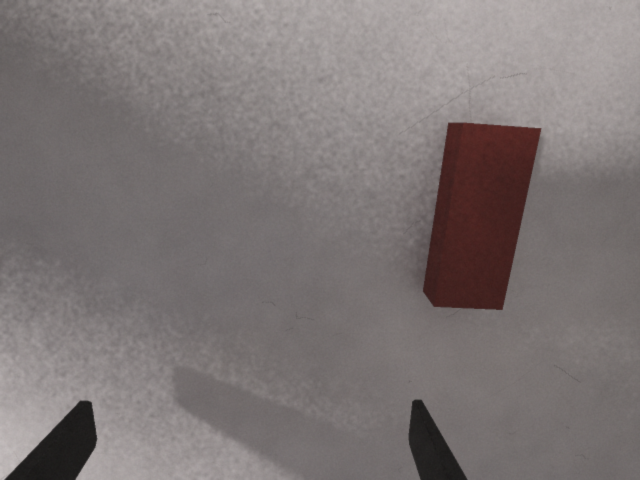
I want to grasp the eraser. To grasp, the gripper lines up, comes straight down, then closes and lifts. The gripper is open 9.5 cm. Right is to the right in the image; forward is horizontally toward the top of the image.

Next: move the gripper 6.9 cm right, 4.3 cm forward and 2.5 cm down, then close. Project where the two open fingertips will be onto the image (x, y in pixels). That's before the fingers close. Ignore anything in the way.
[323, 254] and [597, 258]

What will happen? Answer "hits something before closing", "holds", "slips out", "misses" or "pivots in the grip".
holds
